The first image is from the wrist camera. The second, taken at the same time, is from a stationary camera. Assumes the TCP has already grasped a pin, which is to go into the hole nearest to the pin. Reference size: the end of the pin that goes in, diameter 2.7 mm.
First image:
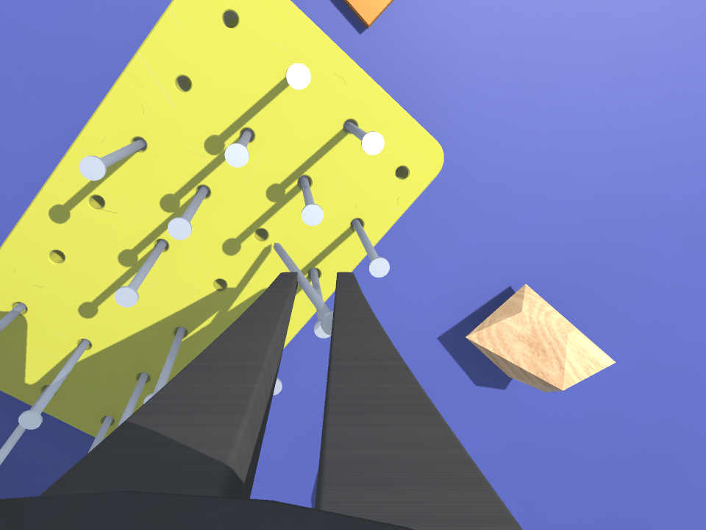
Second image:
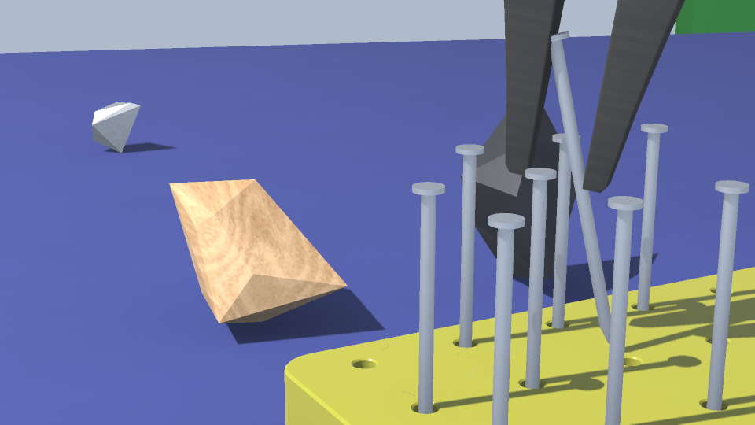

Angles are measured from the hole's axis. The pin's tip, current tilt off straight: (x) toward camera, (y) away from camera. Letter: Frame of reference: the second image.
x
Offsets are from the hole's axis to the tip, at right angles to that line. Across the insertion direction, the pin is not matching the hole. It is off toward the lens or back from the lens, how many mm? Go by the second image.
Back from the lens, 3.1 mm.
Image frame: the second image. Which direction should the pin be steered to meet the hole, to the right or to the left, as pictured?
It should be steered to the right.
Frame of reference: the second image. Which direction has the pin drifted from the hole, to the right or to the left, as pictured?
It has drifted to the left.
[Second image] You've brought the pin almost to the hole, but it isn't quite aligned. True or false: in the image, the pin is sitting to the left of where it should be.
True
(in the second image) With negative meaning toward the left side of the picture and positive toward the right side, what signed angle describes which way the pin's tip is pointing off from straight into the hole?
+13°
